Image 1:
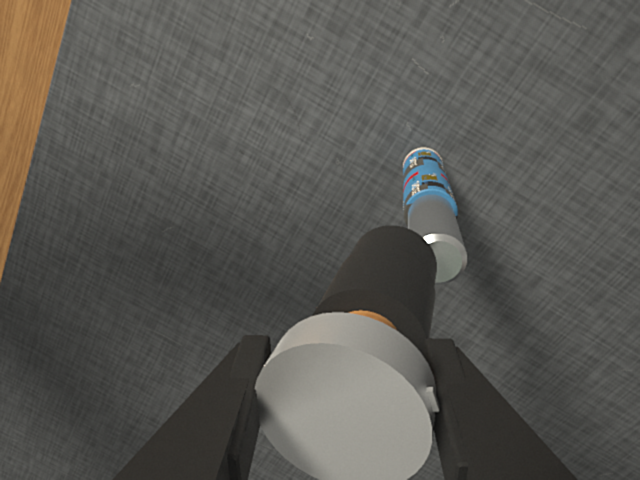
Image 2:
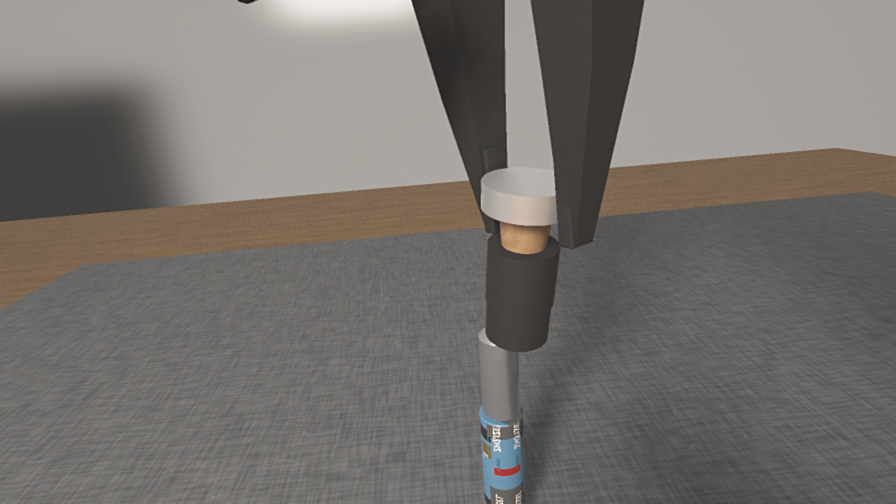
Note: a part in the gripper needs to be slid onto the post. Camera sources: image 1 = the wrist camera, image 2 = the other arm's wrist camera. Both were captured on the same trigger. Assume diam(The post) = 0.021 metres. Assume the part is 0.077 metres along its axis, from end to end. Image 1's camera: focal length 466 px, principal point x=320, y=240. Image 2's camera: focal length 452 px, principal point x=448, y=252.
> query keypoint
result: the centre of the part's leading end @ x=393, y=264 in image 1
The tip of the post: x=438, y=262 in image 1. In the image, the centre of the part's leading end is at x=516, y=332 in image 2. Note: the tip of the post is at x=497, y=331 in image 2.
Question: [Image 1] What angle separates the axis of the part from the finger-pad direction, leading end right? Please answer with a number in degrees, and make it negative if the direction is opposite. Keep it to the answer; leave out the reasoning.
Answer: 14
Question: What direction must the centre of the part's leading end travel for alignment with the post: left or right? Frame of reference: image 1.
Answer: right
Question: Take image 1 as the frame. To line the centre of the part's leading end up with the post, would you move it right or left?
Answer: right
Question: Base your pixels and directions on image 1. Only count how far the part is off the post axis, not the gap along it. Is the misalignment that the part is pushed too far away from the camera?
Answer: No
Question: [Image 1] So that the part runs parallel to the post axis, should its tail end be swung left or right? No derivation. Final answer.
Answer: right
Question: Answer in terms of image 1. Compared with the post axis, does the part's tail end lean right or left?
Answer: left
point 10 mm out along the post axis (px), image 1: x=440, y=274
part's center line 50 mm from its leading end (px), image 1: x=364, y=345
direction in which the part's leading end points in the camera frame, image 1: [0.29, -0.38, 0.88]
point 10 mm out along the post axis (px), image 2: x=497, y=315
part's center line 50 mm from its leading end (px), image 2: x=523, y=240
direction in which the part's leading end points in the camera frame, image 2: [0.00, 0.89, 0.45]
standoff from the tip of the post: 7.6 mm
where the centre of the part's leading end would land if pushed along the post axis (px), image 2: x=516, y=345
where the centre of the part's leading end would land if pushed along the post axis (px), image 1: x=393, y=255
